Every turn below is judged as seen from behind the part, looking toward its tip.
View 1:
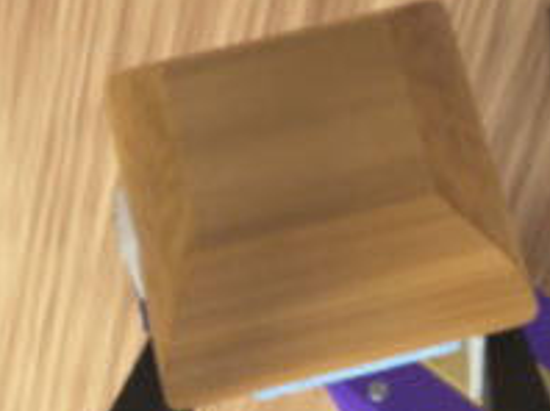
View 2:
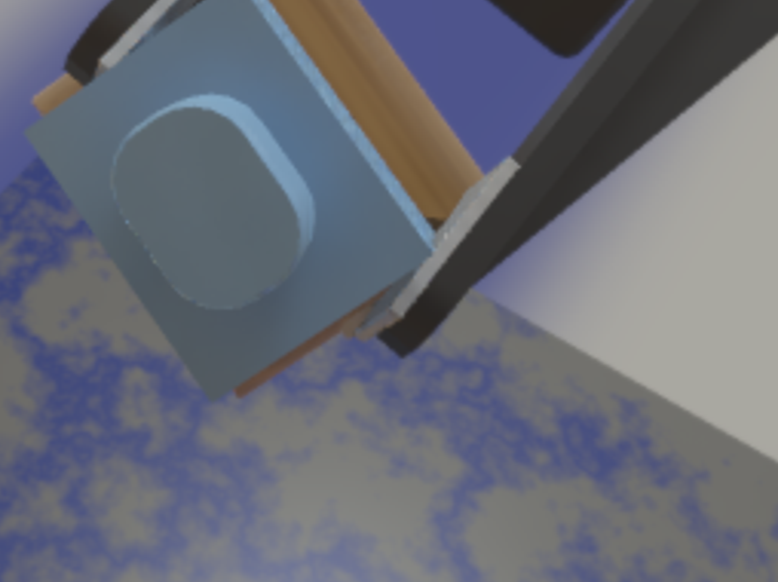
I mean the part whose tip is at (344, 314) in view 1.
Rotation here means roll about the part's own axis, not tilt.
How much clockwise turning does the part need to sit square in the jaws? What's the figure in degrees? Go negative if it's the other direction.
15

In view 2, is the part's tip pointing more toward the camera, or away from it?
toward
